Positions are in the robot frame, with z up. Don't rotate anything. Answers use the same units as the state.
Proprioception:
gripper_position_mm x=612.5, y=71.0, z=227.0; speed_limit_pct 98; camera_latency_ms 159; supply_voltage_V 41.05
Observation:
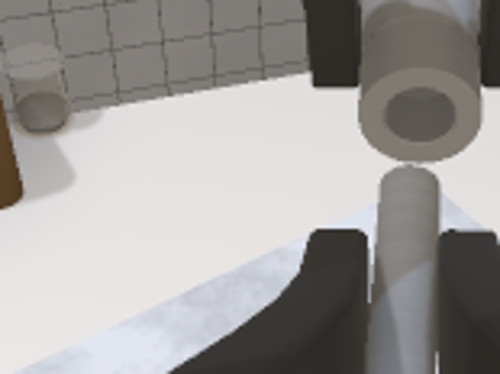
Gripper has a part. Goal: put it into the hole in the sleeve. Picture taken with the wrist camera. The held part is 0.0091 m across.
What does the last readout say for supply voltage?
41.05 V
